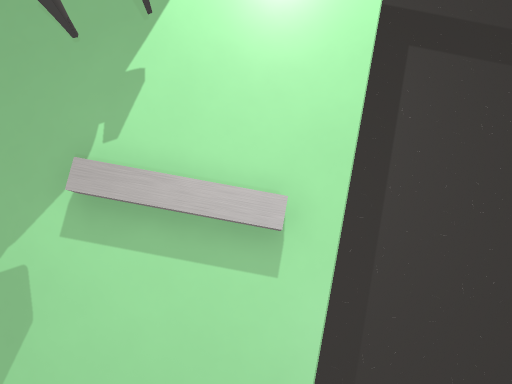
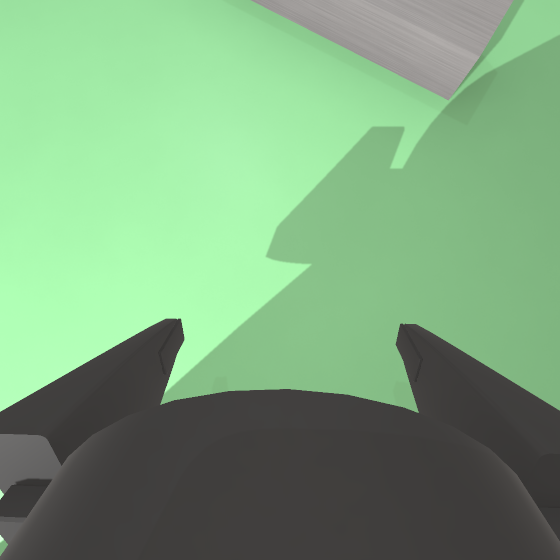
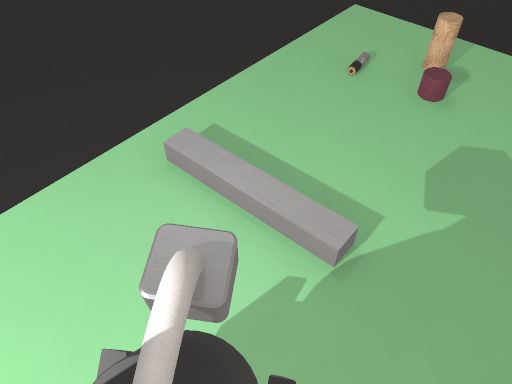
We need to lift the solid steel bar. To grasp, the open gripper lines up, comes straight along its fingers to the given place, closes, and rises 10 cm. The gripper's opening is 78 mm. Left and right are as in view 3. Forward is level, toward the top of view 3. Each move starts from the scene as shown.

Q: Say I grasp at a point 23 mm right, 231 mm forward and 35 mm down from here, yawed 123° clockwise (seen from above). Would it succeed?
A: No.

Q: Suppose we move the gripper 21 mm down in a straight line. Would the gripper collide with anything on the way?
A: No.

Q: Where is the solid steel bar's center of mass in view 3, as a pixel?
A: [251, 189]
